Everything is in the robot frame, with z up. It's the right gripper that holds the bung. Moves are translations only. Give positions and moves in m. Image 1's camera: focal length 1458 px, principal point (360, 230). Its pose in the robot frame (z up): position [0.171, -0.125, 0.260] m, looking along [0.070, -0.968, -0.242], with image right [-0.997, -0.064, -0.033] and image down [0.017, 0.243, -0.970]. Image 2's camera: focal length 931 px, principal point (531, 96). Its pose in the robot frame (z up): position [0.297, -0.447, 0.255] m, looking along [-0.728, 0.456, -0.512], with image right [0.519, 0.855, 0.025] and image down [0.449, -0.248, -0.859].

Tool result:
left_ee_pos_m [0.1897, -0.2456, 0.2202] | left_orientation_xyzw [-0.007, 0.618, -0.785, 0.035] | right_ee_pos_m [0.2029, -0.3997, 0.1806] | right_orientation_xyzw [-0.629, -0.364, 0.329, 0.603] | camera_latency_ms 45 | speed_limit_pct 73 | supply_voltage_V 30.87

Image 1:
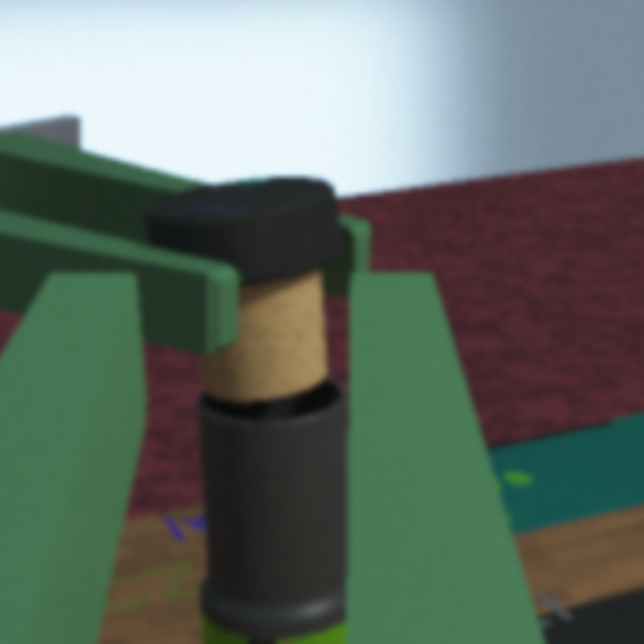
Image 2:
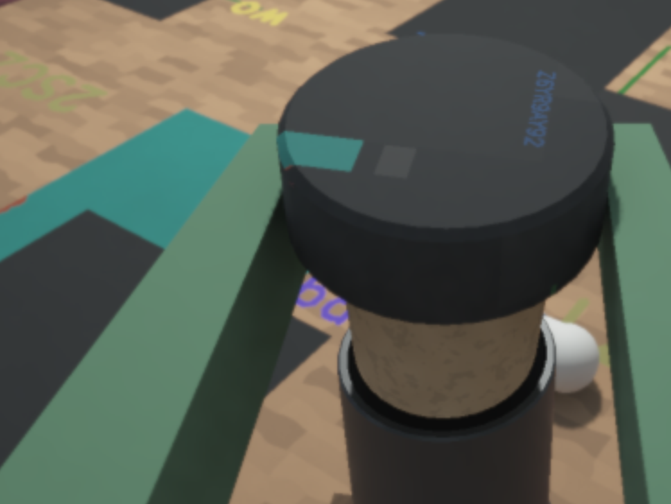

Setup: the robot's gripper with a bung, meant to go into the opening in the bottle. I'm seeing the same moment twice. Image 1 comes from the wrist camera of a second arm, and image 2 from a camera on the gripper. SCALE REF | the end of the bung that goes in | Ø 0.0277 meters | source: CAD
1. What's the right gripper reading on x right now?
0.2029 m
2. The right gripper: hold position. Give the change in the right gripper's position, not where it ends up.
[0.0000, 0.0000, 0.0000]
